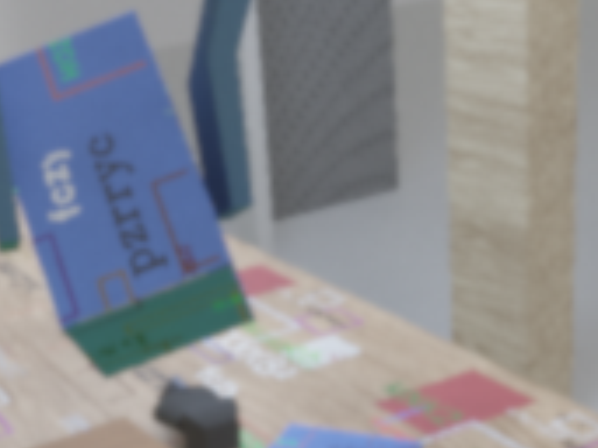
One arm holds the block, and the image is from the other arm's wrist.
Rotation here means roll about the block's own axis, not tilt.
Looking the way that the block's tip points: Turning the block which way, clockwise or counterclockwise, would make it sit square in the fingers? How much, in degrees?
Counterclockwise, 17.0°
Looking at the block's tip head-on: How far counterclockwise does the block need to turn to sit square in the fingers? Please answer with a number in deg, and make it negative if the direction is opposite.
-17.0
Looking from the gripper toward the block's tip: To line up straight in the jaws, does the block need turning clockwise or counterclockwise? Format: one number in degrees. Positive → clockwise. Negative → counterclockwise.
-17.0
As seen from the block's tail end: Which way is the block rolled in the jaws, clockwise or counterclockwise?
Clockwise
